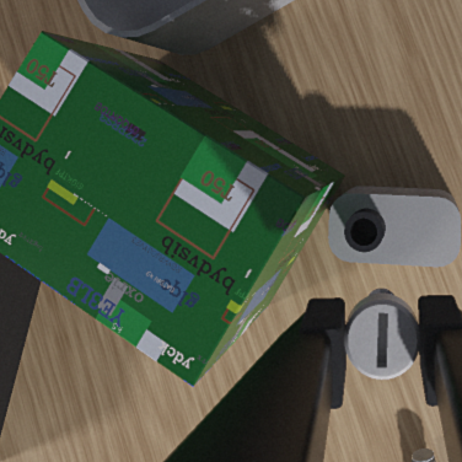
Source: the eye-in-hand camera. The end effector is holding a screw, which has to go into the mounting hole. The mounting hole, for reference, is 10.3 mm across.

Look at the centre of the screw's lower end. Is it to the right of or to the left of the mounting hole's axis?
Right
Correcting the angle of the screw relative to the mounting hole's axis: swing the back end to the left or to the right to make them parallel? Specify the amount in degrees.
5° left
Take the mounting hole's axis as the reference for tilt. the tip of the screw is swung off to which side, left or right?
left
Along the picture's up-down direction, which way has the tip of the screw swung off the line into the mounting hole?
Downward
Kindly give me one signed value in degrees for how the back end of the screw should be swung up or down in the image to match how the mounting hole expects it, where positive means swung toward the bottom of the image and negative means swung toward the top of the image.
+2°
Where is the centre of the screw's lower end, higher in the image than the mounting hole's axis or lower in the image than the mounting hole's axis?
Lower
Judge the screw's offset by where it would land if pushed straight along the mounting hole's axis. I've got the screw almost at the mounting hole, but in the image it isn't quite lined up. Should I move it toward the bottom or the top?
top
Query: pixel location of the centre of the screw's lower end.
(381, 304)
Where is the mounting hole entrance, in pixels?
(363, 232)
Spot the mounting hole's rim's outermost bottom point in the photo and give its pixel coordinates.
(363, 245)
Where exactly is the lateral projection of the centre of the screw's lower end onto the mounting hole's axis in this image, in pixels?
(348, 255)
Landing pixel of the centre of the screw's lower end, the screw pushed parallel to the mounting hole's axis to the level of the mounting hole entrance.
(391, 271)
